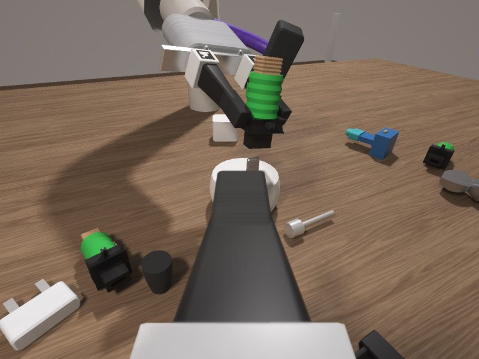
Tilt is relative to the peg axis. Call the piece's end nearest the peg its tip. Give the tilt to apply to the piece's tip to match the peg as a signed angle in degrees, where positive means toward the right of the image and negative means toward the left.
+3.6°

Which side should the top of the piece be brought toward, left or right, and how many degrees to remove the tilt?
Left, 3.6°

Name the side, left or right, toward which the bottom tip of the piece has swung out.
left

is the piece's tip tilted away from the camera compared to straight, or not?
no

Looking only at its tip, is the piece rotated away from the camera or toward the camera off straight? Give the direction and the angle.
Toward the camera, 9.1°

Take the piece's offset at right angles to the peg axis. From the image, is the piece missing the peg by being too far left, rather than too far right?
No

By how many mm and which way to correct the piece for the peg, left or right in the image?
2 mm left

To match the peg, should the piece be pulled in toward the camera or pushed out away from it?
Pushed out

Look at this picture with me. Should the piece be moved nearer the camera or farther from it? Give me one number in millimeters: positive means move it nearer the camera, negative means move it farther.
-5 mm
